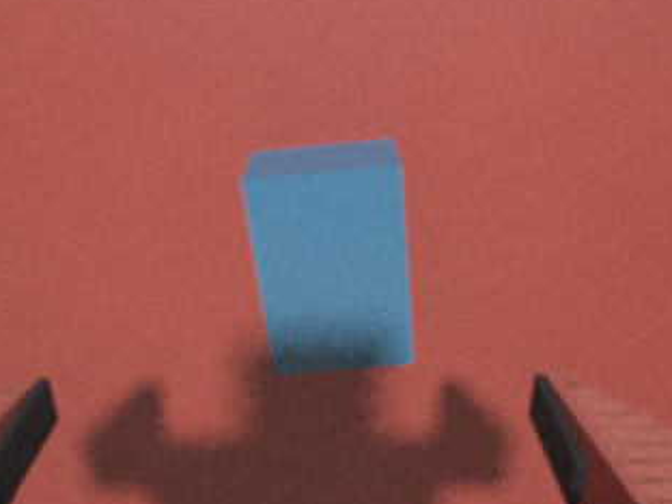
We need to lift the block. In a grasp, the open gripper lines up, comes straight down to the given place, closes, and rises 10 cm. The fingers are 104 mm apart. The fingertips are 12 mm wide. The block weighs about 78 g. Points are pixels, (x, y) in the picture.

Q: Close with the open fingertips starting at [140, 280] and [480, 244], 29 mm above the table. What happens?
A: The fingers miss it, and close on air.
